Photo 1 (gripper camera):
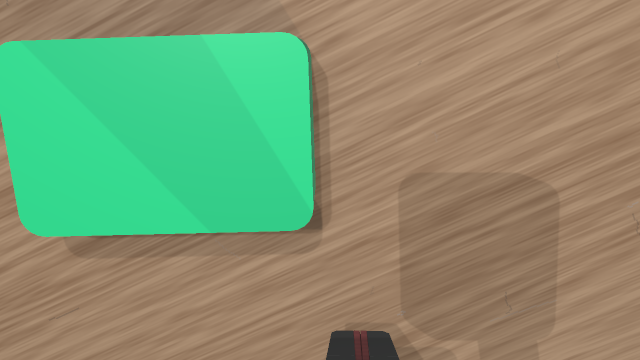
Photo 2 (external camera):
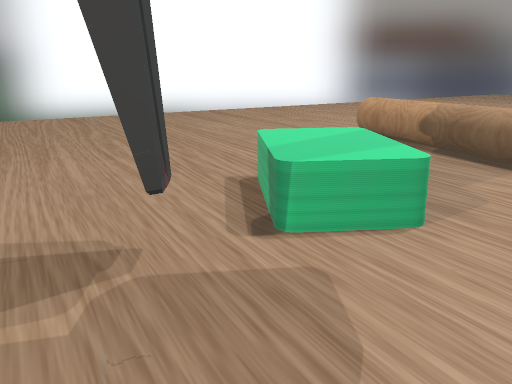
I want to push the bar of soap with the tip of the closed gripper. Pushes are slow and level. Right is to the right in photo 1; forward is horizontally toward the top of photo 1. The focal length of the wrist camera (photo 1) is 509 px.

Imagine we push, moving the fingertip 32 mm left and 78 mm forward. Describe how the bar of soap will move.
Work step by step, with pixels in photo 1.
The push goes from (359, 335) to (243, 68).
In photo 1, it goes mostly up.
The center of mass is at (170, 133). Projected to the push's height, it's at (162, 137).
The push's line passes right of the center of mass.
Pushing up, right of the center of mass, turns it counterclockwise.
Answer: It slides, and turns counterclockwise by about 45° (seen from above).

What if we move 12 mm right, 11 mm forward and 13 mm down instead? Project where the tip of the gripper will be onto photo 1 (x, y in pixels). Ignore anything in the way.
(395, 285)

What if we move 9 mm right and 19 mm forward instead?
(393, 276)

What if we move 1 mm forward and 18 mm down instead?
(356, 305)
